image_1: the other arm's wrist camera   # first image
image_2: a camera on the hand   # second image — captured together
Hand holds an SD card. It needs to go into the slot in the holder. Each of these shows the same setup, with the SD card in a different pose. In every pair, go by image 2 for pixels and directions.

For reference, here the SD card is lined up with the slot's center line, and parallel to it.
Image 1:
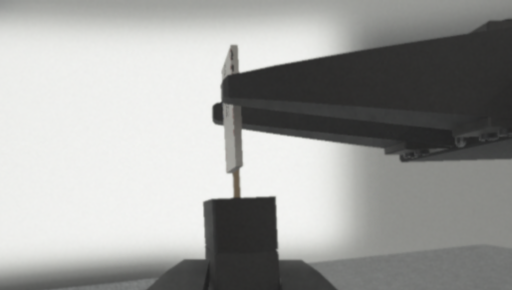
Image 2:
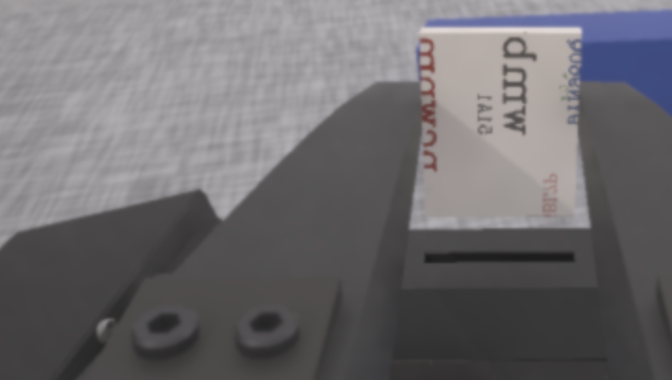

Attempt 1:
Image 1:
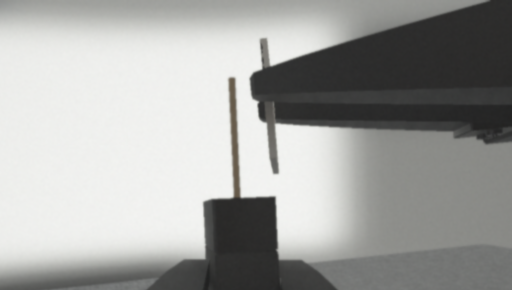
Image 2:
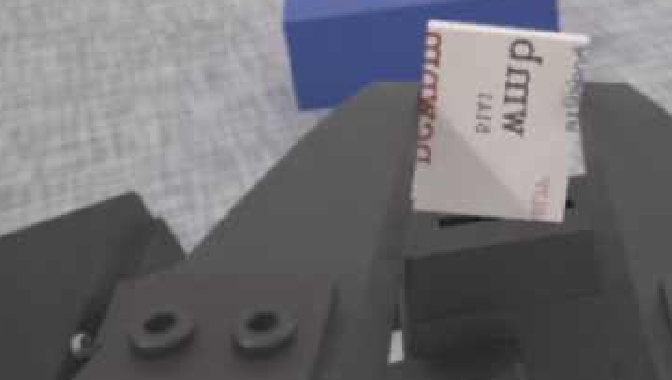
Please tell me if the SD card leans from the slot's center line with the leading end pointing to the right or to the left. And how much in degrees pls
6 degrees left
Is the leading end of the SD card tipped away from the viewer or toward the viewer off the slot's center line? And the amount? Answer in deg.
2 degrees toward
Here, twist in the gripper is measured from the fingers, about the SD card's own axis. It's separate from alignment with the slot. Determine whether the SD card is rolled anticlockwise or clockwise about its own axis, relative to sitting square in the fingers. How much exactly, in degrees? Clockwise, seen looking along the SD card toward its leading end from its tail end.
0 degrees
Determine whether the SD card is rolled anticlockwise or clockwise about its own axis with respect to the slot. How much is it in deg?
13 degrees clockwise
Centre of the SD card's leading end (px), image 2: (488,213)

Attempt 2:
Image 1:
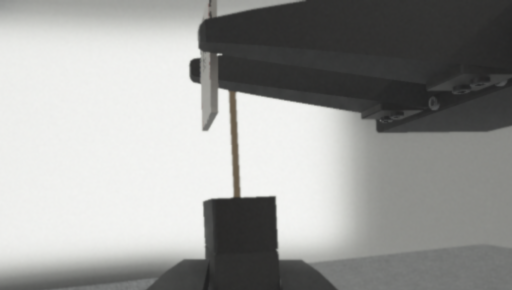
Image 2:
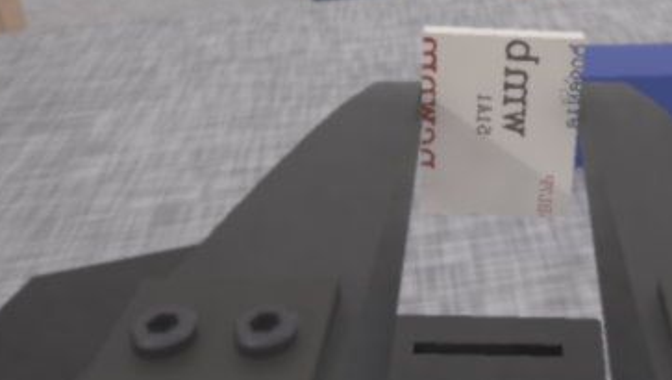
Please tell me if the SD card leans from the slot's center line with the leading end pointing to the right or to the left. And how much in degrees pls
2 degrees left
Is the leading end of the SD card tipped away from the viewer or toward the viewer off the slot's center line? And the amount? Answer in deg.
2 degrees away
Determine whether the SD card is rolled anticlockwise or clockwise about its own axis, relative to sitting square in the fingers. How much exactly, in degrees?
0 degrees
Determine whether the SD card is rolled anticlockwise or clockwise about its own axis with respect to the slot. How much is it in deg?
2 degrees anticlockwise
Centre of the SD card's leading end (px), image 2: (495,212)

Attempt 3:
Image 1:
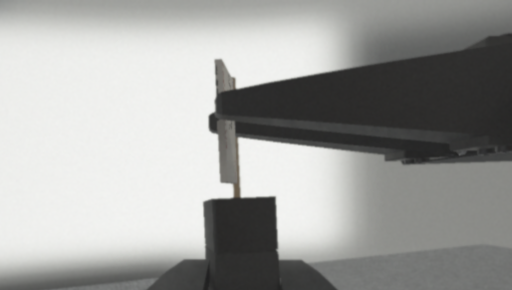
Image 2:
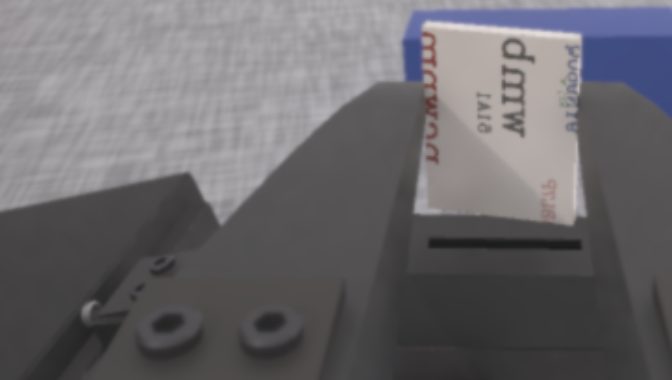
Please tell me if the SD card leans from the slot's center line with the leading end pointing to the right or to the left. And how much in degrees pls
2 degrees right
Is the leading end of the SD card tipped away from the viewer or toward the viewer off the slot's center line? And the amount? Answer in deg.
0 degrees
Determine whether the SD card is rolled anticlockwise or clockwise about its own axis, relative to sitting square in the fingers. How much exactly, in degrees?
13 degrees clockwise
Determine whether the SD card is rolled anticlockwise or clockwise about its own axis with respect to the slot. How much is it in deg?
14 degrees clockwise
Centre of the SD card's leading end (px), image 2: (500,214)
